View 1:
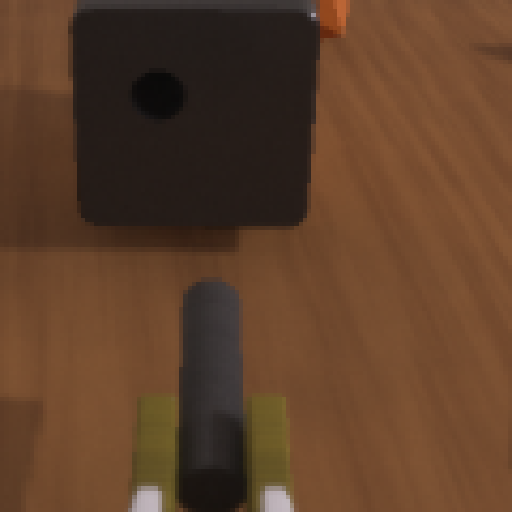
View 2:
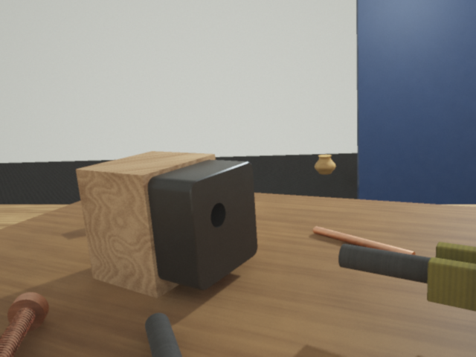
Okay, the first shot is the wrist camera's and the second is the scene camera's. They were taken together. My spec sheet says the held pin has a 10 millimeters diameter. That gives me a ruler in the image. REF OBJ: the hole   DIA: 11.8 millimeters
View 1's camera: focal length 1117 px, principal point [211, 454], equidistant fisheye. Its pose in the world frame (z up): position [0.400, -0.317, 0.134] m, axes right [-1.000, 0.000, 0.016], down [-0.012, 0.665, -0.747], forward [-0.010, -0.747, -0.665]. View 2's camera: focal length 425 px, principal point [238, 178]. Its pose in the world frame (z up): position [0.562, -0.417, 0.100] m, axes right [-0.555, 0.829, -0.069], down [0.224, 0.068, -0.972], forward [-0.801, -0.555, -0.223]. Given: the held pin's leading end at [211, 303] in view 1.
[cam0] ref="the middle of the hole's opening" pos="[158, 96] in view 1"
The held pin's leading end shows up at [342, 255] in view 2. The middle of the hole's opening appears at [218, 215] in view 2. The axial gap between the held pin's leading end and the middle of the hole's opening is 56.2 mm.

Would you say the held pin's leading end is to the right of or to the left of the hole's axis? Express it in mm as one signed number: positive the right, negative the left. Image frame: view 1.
12

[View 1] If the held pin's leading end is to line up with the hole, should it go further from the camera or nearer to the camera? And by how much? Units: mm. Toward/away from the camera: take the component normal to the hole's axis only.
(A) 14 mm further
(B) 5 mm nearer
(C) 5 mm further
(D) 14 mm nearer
D

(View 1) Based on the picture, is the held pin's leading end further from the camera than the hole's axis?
yes

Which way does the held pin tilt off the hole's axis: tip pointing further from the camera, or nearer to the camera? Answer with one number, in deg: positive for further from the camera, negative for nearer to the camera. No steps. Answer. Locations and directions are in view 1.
0

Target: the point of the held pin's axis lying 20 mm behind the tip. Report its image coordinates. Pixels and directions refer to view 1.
[211, 373]

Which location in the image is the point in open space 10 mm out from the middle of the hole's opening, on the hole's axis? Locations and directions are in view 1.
[156, 115]

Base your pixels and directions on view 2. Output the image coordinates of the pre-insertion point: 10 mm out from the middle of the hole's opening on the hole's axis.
[235, 217]

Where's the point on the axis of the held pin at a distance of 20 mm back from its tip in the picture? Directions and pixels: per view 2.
[390, 263]

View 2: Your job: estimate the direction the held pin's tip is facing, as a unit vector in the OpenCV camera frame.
[-0.83, -0.07, 0.55]

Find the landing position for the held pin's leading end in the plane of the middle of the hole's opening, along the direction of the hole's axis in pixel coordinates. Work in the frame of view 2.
[234, 236]

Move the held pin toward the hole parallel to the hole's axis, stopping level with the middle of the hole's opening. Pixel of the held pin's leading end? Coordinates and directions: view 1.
[211, 158]
